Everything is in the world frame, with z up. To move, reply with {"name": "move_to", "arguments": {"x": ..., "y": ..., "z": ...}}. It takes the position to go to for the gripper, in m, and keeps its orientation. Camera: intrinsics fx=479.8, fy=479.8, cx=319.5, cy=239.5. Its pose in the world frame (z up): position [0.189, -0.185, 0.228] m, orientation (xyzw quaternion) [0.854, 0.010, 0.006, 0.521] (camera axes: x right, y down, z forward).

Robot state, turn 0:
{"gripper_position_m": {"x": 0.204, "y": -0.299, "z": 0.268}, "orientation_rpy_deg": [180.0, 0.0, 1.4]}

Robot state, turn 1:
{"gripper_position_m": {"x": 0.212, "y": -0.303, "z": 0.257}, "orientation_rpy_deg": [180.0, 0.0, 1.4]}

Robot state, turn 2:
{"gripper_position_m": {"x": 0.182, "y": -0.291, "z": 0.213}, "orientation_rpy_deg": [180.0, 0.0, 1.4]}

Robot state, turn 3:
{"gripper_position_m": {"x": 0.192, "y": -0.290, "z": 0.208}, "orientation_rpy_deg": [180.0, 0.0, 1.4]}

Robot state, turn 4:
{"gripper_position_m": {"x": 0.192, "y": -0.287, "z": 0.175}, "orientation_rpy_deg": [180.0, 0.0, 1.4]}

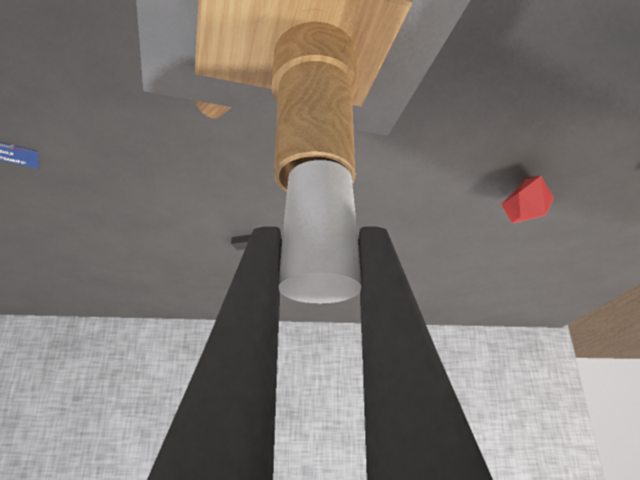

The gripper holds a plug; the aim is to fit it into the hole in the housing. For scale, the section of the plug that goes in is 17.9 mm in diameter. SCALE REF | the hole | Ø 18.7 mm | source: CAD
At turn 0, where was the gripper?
{"x": 0.204, "y": -0.299, "z": 0.268}

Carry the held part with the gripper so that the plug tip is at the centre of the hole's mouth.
{"name": "move_to", "arguments": {"x": 0.191, "y": -0.289, "z": 0.173}}

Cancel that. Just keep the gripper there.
{"name": "move_to", "arguments": {"x": 0.192, "y": -0.287, "z": 0.175}}
